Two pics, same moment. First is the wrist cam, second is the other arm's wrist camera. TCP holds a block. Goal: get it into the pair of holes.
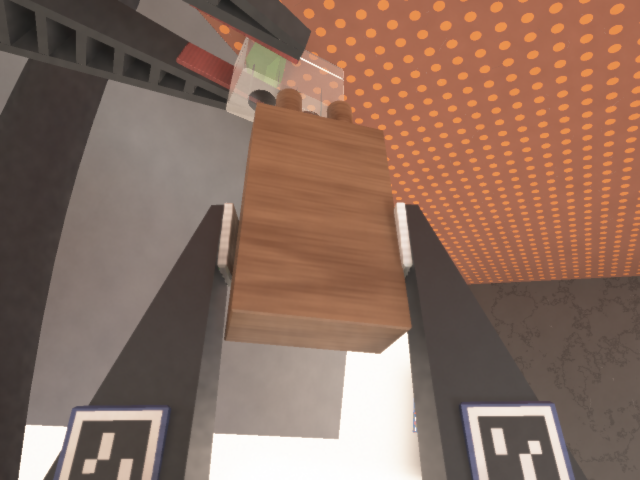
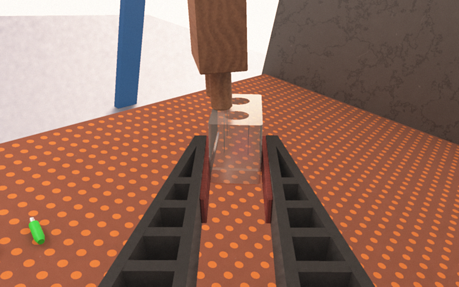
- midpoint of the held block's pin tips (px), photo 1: (314, 104)
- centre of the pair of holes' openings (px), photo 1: (285, 111)
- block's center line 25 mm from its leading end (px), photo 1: (314, 159)
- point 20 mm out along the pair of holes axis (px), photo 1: (281, 156)
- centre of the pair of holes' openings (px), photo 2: (237, 107)
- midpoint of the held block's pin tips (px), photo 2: (218, 100)
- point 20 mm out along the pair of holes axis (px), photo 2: (237, 54)
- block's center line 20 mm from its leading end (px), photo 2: (216, 50)
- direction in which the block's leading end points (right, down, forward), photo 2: [0.04, 0.91, 0.42]
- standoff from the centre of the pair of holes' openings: 0.4 mm
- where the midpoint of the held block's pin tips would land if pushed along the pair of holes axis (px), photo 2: (218, 101)
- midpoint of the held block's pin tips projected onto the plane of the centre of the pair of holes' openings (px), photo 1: (314, 103)

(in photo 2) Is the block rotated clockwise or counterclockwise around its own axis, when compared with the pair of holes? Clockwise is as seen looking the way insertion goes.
counterclockwise

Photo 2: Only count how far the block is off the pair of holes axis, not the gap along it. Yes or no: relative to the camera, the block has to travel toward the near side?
Yes

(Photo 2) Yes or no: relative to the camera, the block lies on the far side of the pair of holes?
Yes

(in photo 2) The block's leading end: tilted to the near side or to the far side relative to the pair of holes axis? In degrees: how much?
0°

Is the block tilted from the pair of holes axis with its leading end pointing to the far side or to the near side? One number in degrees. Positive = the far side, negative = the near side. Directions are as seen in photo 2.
0

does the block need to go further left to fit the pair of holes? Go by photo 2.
no

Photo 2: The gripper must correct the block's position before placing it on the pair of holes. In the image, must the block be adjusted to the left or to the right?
To the right

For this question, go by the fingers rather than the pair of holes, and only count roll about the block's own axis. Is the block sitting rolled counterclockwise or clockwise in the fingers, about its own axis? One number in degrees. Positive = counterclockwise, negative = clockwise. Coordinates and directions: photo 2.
-15

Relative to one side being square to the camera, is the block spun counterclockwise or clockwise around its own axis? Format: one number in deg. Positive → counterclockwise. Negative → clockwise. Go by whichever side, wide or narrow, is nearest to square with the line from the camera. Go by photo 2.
+7

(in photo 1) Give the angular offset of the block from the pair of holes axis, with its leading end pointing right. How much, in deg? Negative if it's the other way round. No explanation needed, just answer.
-1

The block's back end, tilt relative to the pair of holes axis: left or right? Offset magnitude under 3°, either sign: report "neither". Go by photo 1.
neither
